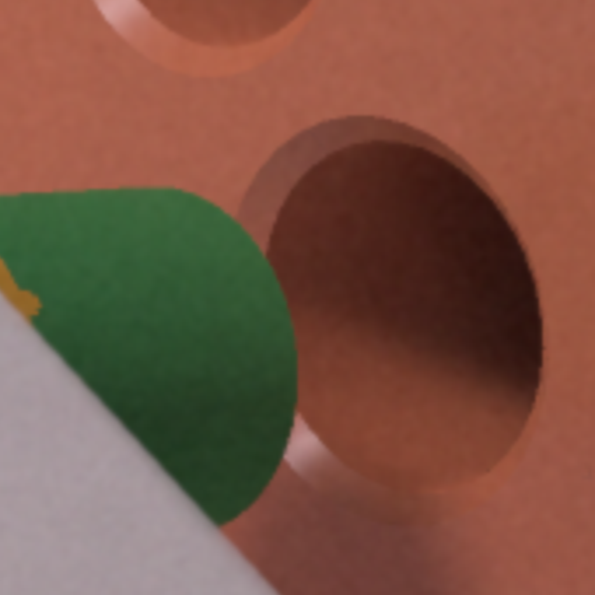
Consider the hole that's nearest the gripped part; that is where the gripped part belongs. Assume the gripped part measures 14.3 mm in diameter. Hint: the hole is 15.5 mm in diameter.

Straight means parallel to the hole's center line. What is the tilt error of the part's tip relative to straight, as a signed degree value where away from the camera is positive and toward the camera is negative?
+3°
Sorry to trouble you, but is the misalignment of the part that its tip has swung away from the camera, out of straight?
Yes
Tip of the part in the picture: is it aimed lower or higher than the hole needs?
lower
